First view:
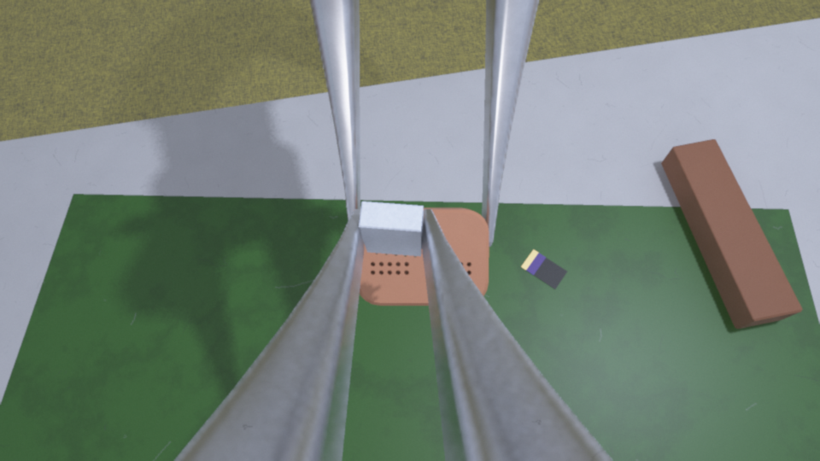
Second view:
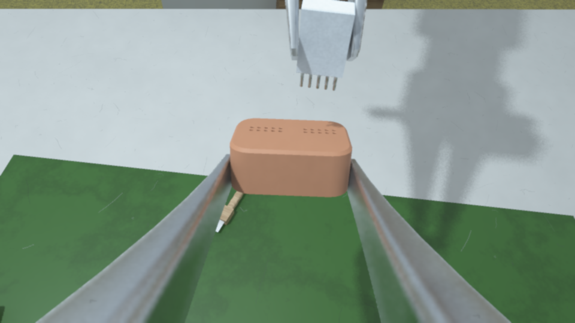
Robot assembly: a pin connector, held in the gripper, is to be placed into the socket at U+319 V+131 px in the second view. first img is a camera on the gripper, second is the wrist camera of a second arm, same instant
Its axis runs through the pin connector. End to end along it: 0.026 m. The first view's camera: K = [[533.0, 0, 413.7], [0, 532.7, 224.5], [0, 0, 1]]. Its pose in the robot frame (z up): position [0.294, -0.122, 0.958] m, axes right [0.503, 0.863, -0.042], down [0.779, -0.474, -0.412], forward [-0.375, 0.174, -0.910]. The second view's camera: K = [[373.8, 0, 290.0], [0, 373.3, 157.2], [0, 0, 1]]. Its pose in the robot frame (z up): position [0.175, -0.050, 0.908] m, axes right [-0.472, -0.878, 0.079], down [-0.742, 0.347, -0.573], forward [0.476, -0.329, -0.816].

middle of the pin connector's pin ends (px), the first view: x=396, y=249
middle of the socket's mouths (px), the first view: x=389, y=268
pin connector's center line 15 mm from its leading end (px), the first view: x=393, y=231
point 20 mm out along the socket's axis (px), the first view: x=387, y=280
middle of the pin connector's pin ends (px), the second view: x=317, y=85
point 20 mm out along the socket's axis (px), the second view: x=324, y=74
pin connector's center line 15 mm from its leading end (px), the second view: x=323, y=42
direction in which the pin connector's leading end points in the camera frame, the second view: [-0.06, 0.65, 0.76]
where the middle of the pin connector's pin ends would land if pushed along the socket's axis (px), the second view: x=314, y=139
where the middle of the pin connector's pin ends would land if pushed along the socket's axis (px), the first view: x=397, y=242
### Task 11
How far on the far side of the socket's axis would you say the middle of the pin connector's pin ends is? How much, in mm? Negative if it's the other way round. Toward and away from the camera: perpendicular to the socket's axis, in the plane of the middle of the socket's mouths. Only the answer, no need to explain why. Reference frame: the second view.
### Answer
-8.1
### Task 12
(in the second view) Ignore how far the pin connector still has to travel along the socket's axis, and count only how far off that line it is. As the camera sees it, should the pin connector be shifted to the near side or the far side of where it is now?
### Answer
the far side
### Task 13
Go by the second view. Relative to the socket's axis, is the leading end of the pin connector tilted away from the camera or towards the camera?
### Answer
away
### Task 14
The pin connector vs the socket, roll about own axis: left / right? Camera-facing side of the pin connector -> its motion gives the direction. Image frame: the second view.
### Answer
left
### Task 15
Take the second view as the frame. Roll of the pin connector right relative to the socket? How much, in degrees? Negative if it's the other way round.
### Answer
-5
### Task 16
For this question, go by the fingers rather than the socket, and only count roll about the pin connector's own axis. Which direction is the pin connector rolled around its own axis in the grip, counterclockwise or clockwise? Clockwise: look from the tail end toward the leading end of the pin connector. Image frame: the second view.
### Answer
clockwise
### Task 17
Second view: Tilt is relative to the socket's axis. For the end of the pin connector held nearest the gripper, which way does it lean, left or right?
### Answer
right
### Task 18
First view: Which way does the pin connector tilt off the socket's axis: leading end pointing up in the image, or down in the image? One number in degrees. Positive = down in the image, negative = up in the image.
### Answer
23
